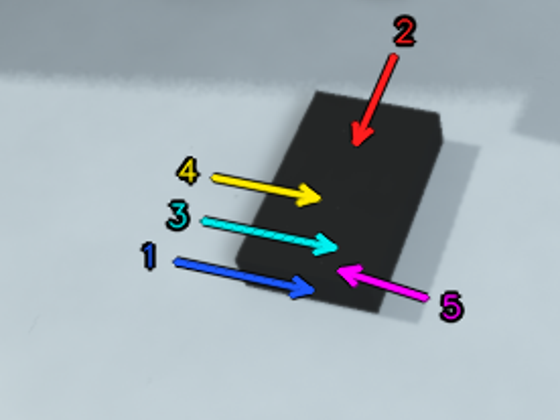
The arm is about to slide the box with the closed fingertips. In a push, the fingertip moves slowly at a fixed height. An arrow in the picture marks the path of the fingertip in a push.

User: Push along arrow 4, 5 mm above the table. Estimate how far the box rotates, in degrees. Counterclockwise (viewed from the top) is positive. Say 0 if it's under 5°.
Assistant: 0
